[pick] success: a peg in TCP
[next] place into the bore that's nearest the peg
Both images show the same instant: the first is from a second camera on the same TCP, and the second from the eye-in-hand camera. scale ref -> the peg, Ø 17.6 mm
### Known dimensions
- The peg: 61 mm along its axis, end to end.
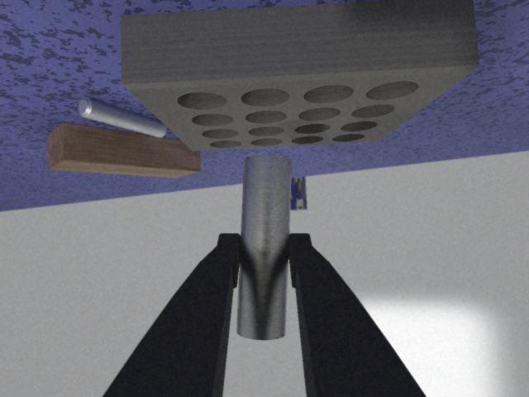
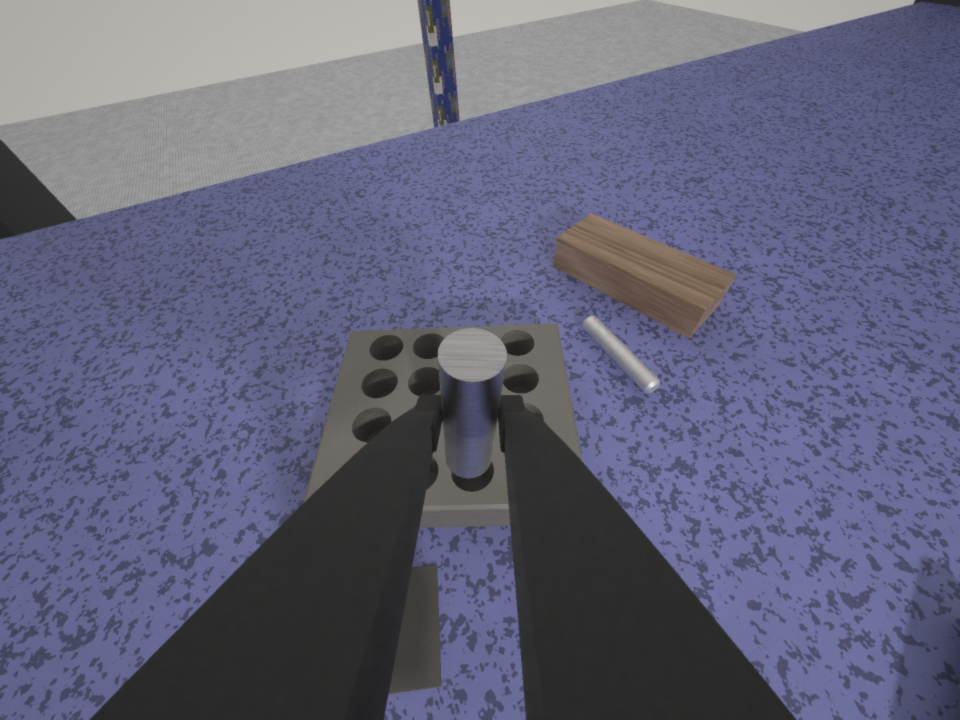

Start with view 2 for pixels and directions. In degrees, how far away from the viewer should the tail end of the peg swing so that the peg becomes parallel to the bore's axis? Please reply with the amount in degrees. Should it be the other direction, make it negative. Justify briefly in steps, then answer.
If it were straight, the peg would be seen about 25° from end-on
It's seen about 24° from end-on
Its tail end leans 25 - 24 = 1° toward the viewer, so its tip points away from the viewer
Answer: 1
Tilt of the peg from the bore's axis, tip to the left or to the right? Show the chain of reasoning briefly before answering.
Tip at (468, 455)
50 mm back along its center line: (471, 378)
If it were straight, that would be at (455, 377)
The difference has a component of 15.7 px to the right
At about 3.62 px/mm, that's 15.7 / 3.62 = 4.3 mm
Its tail end leans asin(4.3 / 50) = 5° that way, so its tip points to the left
Answer: left
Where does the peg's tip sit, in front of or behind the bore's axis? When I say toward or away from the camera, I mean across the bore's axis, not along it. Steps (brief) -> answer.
View 2: tip at (468, 455), bore at (472, 470)
View 1: tip at (267, 160), bore at (265, 98)
Let g be the gap along the axis, d the offset away from view 2's camera, and s the offset to the right in view 2
s ≈ -0.5 mm
In view 2 it looks 5.5 mm out along the axis: 0.39 g + 0.92 d = 5.5
In view 1 it looks 21.8 mm out along the axis: 0.94 g + 0.34 d + 0.05 s = 21.8
Solving: g = 24.9 mm, d = -4.6 mm
Answer: in front
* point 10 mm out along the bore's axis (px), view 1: (266, 123)
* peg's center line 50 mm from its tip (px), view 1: (262, 299)
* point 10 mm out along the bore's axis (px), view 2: (470, 460)
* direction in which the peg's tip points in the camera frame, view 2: [-0.04, 0.62, 0.78]
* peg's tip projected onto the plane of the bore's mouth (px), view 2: (472, 480)
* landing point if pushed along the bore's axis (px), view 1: (264, 93)
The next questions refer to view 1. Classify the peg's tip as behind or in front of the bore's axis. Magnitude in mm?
in front, 4.7 mm
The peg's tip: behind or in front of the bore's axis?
in front
